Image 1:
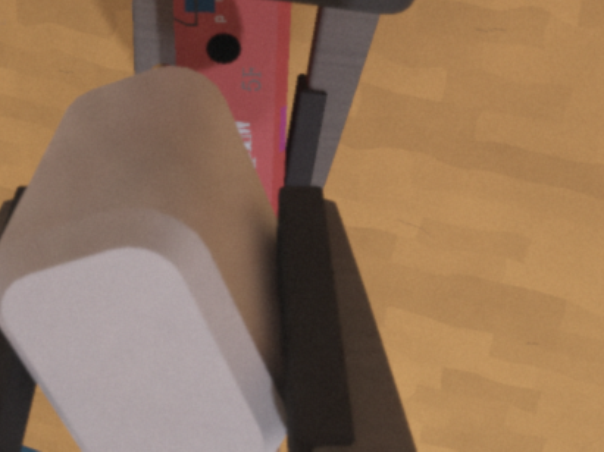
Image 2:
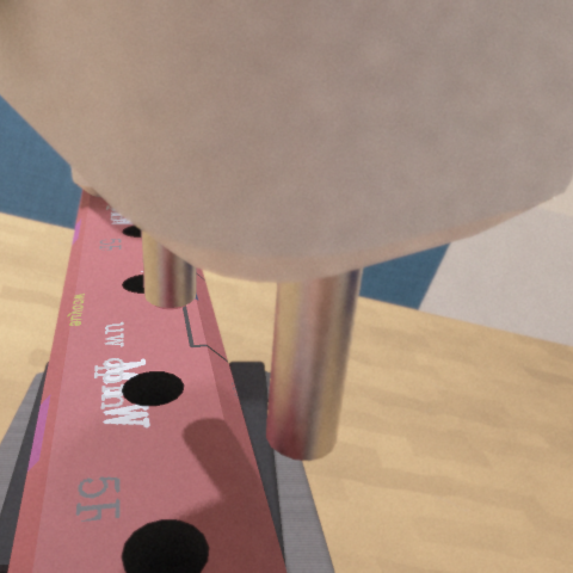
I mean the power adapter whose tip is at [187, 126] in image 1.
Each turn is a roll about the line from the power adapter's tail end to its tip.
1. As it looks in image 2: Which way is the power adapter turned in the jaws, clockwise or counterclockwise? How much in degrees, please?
Counterclockwise, 21.1°
